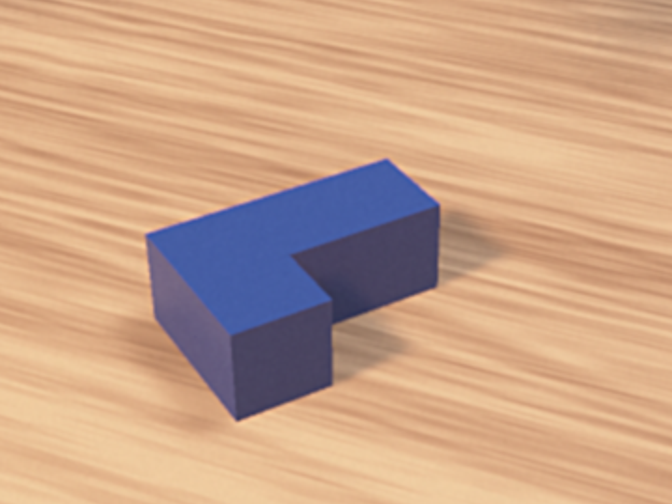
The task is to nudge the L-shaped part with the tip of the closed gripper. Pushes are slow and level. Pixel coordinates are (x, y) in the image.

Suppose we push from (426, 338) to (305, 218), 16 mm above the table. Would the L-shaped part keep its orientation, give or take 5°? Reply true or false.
false
